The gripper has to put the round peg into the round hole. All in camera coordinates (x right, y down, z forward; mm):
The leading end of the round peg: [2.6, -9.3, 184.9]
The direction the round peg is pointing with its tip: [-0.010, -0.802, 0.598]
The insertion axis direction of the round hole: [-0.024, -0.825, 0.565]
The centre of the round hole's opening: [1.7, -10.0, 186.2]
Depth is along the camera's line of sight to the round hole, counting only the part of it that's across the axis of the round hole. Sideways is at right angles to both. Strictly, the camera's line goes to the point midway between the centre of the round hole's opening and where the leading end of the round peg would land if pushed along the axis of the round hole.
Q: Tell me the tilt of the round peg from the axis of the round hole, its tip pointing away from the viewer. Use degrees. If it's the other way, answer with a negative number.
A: 2

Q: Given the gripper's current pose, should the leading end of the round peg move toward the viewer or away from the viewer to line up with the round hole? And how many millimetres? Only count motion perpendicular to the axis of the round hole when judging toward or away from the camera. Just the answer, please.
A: Away, 0.6 mm

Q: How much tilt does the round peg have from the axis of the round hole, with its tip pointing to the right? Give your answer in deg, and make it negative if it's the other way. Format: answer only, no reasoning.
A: 1

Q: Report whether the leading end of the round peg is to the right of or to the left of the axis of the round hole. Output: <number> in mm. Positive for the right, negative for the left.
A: 0.9
